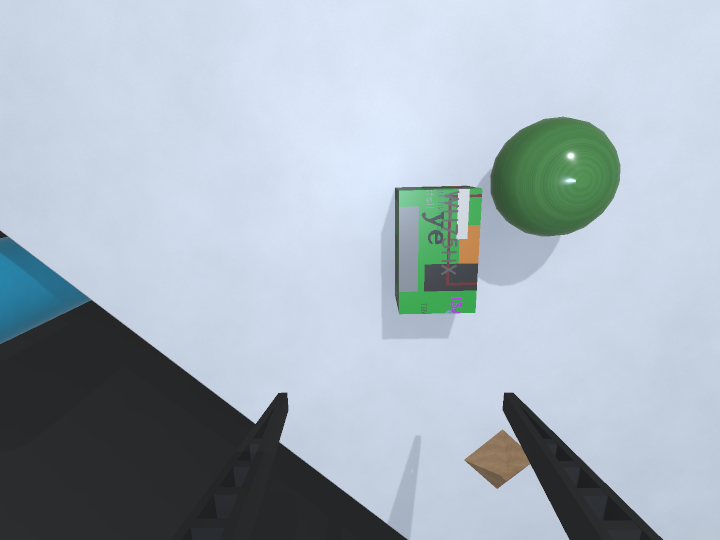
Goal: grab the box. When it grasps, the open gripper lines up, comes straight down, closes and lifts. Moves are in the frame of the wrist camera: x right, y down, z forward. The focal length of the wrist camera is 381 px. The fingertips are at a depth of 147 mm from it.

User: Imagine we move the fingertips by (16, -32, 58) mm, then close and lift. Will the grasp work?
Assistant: Yes

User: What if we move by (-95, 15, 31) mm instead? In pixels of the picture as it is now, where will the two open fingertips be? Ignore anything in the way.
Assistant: (97, 410) and (272, 409)

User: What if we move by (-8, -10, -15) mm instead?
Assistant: (256, 387) and (495, 386)

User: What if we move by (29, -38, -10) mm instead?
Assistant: (364, 307) and (596, 305)

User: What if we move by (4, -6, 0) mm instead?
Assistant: (298, 386) and (514, 385)

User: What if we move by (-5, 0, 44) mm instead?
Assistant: (294, 371) and (460, 371)

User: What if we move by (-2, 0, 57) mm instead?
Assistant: (304, 365) and (459, 364)

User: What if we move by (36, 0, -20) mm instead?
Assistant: (383, 421) and (633, 421)
